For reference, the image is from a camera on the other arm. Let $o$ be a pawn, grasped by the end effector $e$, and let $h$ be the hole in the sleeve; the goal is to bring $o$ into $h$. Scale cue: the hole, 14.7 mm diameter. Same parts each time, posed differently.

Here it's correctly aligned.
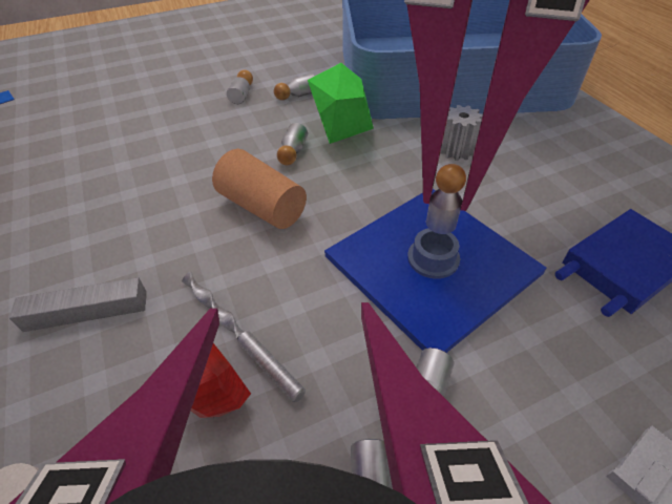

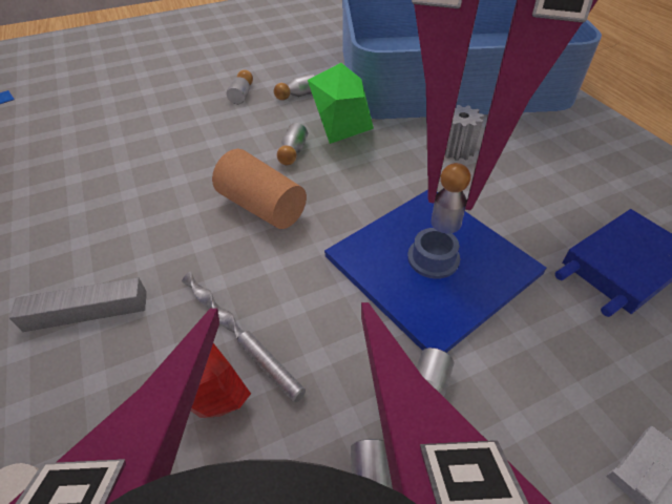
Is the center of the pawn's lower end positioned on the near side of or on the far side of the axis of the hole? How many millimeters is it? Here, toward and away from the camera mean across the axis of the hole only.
1.3 mm to the far side
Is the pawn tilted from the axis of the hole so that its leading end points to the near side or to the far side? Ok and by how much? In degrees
1 degree to the near side
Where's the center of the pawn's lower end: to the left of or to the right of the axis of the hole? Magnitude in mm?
2.0 mm right
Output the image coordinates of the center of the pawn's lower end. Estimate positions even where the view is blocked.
(445, 223)
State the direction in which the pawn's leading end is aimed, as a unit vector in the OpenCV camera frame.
[0.03, 0.68, 0.73]
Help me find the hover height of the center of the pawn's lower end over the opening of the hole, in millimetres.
11.3

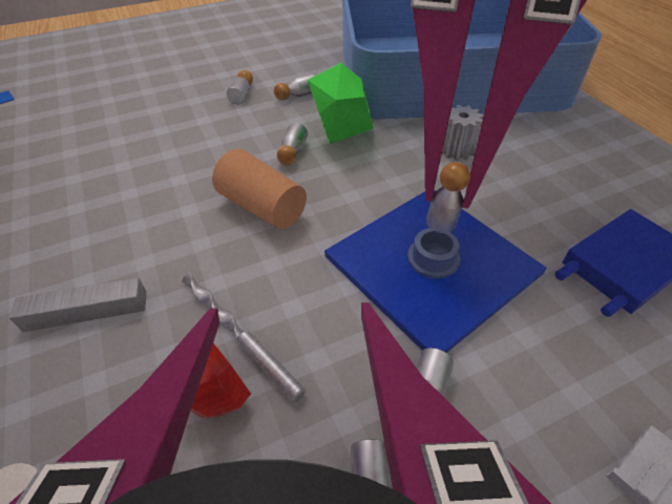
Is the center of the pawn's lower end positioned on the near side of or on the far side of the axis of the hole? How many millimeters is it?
0.0 mm
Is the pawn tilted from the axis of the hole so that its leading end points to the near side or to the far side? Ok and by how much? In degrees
3 degrees to the near side
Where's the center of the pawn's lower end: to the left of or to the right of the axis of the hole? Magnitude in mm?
0.1 mm left
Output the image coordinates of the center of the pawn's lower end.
(440, 223)
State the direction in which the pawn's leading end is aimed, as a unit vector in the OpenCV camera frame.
[-0.05, 0.69, 0.72]
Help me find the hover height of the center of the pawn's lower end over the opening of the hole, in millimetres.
12.0

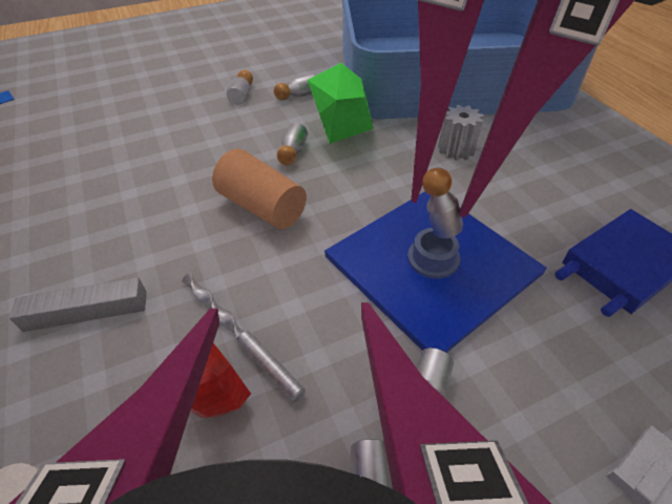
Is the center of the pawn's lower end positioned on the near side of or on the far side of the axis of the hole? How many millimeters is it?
0.3 mm to the near side
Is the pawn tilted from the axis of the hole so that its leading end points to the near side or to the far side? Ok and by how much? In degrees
1 degree to the near side
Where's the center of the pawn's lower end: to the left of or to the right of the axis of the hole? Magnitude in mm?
3.4 mm right
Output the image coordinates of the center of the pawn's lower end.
(448, 228)
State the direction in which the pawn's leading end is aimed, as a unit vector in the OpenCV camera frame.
[0.33, 0.72, 0.62]
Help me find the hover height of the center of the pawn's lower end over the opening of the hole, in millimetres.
10.2

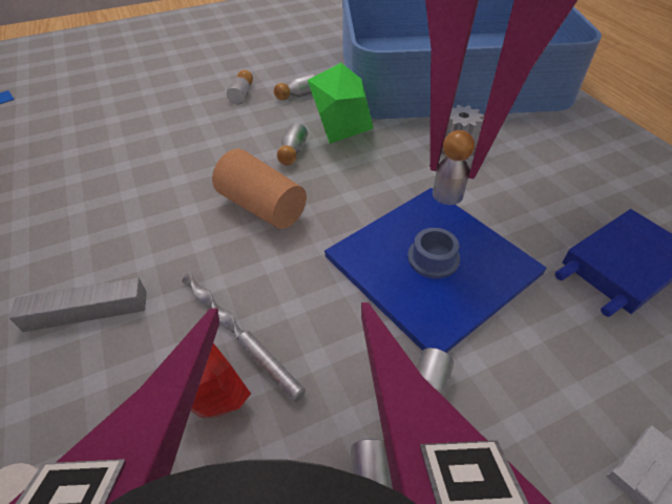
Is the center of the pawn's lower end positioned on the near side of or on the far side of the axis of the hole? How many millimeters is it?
5.9 mm to the far side
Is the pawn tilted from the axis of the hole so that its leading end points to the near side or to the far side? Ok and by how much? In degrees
0 degrees
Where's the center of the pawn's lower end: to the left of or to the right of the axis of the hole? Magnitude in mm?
0.2 mm right
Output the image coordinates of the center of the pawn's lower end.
(447, 195)
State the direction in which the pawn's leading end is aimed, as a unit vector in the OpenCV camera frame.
[0.02, 0.67, 0.75]
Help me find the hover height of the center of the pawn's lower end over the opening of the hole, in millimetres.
23.2

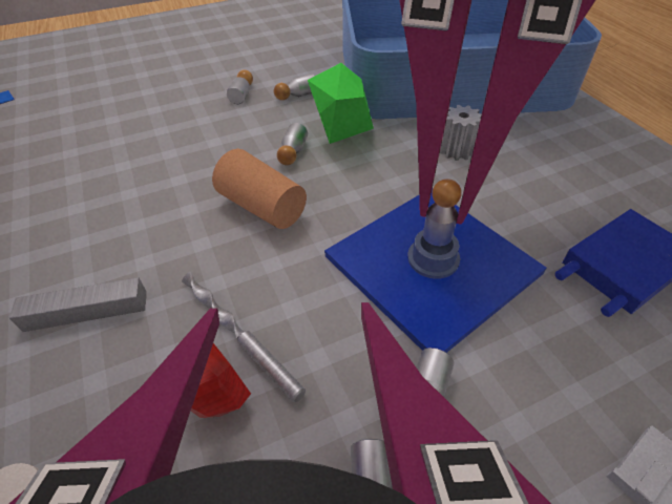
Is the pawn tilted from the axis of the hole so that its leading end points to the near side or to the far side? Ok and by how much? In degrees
0 degrees
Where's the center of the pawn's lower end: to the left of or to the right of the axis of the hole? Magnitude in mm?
0.4 mm left
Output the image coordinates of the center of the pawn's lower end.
(437, 236)
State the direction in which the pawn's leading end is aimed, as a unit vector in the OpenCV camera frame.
[0.02, 0.67, 0.75]
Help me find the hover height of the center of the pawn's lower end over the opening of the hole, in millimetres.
4.3

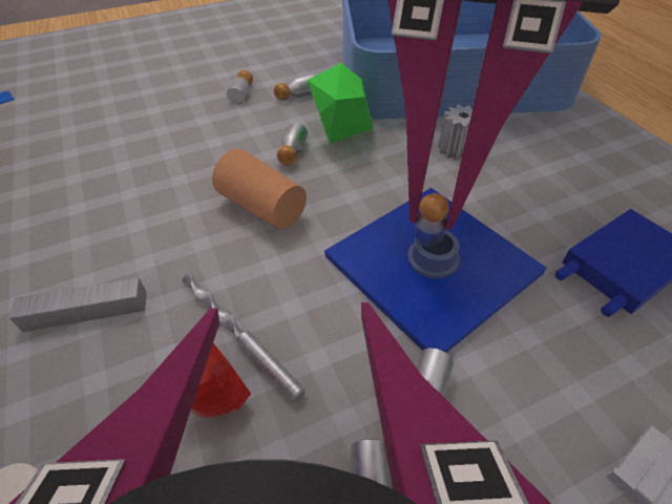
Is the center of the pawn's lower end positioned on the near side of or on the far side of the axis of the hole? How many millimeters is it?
1.6 mm to the far side
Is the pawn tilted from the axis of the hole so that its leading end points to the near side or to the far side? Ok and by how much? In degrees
19 degrees to the far side
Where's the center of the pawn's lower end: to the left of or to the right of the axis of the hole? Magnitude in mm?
4.1 mm left
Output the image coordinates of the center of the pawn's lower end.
(429, 234)
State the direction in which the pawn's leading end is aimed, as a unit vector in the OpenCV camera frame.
[0.11, 0.39, 0.91]
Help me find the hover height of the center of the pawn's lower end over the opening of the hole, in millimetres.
2.7

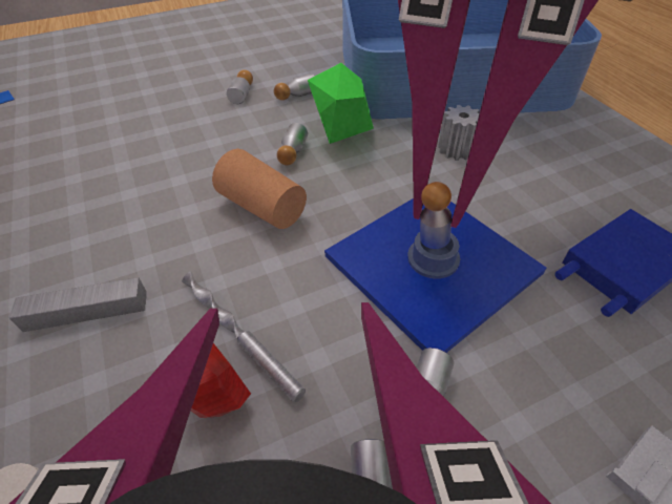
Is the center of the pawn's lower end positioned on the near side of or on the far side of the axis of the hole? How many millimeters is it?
4.4 mm to the near side
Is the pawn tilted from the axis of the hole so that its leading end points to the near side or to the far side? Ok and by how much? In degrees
4 degrees to the far side
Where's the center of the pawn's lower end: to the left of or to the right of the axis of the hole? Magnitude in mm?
1.2 mm left
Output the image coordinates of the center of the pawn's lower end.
(435, 238)
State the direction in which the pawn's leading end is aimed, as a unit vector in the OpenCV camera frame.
[0.15, 0.63, 0.76]
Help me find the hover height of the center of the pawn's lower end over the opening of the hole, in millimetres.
7.1
